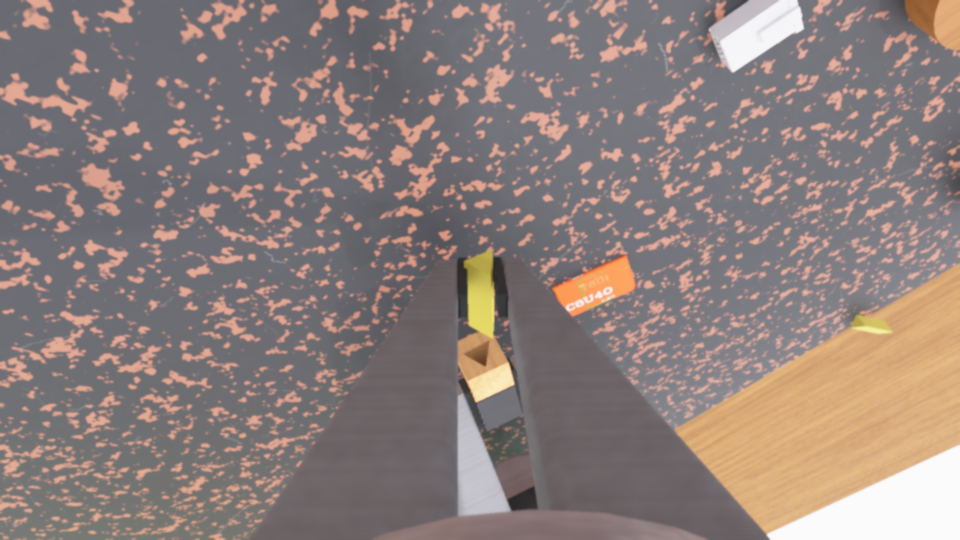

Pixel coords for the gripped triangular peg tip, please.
(485, 326)
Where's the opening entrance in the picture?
(478, 353)
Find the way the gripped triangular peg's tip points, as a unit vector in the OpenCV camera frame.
[0.04, 0.59, 0.81]
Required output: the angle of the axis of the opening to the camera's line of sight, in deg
34 degrees
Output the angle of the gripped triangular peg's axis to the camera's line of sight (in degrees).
31 degrees
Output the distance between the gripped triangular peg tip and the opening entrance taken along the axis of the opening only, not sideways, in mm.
14.2 mm
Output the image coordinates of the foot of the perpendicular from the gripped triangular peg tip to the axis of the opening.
(469, 326)
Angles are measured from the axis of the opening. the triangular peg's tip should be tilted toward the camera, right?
yes
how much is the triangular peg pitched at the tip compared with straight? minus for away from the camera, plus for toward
-6°
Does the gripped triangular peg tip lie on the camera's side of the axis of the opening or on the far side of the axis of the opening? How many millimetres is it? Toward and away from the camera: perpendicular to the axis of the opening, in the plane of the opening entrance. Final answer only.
Camera's side, 1.7 mm
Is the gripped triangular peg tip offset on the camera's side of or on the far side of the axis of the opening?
Camera's side
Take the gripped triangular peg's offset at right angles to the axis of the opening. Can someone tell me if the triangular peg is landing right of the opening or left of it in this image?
It's landing right of it.
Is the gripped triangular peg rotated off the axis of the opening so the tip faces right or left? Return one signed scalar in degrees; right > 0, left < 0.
-7
